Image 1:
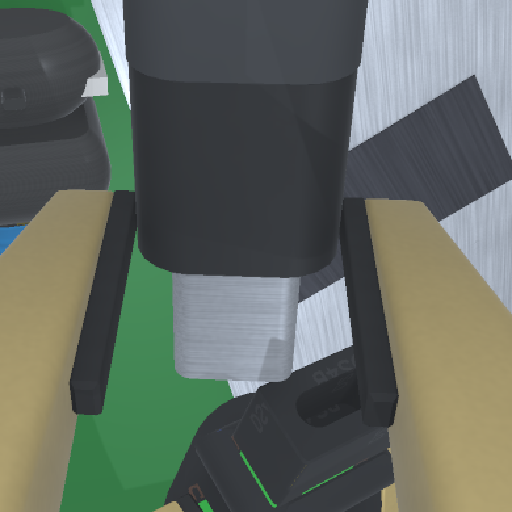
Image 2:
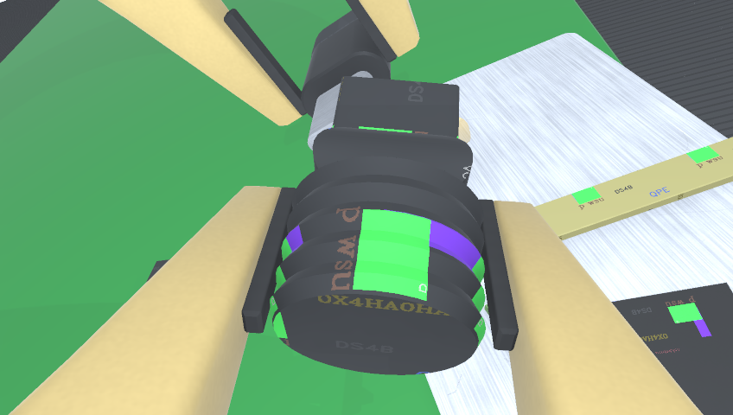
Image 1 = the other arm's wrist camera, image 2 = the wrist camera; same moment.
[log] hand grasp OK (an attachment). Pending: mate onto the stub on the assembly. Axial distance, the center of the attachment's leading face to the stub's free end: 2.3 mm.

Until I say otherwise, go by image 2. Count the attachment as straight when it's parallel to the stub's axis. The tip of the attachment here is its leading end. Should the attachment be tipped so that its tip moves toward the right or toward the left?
Its tip should move toward the left.

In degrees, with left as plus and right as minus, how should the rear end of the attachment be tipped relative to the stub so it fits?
-4°

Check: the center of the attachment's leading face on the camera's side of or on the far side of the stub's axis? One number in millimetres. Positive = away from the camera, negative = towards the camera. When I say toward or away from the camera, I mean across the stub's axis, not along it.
-8.7

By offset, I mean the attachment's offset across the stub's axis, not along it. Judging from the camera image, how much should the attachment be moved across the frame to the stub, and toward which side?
11.0 mm toward the left

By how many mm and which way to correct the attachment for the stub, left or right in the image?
11.0 mm left

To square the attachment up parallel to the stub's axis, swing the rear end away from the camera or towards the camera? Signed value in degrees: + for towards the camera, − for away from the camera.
18

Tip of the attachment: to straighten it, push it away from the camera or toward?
Away

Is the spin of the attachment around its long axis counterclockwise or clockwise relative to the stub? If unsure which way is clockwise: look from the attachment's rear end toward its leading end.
Clockwise

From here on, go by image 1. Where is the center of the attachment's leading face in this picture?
[346, 393]

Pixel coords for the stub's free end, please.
[233, 373]

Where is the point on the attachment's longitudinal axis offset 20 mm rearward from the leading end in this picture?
[297, 463]

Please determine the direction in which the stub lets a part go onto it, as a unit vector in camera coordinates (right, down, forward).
[0.00, -0.82, -0.57]

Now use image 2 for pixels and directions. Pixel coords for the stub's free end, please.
[338, 133]

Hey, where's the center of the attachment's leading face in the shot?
[398, 101]

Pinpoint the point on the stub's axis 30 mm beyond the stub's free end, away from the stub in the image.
[324, 231]

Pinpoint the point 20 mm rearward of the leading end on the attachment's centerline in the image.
[389, 188]

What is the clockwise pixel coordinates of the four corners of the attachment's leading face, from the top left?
[341, 74], [460, 83], [451, 127], [343, 118]

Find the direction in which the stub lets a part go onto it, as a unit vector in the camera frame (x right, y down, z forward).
[0.03, -0.60, 0.80]

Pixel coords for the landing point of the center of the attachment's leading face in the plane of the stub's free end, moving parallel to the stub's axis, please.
[398, 96]

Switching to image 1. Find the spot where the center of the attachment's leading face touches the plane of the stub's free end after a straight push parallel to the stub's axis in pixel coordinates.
[348, 380]

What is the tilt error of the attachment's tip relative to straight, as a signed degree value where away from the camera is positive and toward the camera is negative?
-11°

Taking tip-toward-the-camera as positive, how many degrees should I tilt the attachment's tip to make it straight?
-11 degrees

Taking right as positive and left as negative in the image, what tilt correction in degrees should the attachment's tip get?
-15°

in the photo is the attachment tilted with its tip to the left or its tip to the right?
right
